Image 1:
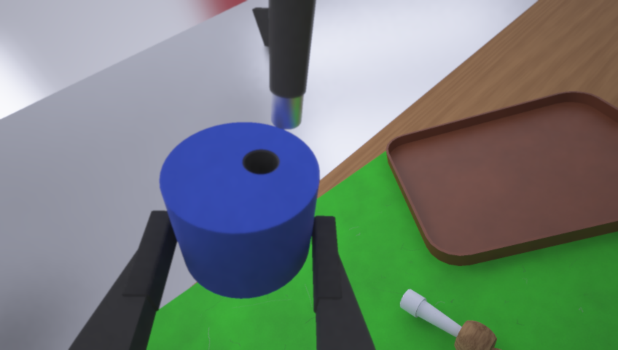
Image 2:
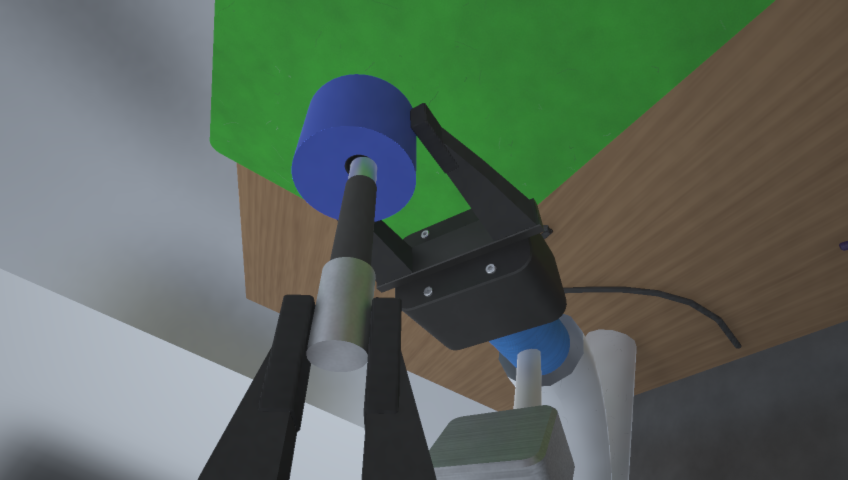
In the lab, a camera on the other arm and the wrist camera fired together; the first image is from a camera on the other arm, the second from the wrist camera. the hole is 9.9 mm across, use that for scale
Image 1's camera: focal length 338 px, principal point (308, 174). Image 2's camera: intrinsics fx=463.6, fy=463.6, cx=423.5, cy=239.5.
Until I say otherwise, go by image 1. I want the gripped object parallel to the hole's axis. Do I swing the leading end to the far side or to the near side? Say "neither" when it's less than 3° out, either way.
neither
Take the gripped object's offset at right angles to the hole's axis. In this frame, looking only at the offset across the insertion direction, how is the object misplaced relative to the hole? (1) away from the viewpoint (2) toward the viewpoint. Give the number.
1
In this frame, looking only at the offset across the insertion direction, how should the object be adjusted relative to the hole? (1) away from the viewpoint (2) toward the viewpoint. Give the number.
2
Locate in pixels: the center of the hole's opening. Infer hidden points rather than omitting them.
(261, 161)
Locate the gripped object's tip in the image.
(286, 120)
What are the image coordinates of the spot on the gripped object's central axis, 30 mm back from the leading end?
(291, 8)
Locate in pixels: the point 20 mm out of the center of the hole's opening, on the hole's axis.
(259, 102)
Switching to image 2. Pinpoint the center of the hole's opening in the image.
(360, 167)
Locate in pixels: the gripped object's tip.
(364, 167)
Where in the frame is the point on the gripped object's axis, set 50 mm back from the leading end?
(346, 290)
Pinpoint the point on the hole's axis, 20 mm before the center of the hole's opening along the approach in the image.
(354, 205)
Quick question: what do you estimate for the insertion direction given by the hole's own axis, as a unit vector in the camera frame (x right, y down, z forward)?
[-0.01, -0.73, 0.68]
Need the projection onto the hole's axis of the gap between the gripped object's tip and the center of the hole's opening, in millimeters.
11 mm
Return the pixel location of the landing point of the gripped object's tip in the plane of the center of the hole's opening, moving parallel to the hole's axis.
(366, 147)
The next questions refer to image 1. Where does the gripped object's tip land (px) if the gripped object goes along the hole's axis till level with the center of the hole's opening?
(285, 149)
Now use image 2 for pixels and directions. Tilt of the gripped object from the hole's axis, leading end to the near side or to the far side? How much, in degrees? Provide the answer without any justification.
Far side, 1°
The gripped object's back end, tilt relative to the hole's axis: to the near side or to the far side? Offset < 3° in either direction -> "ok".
ok
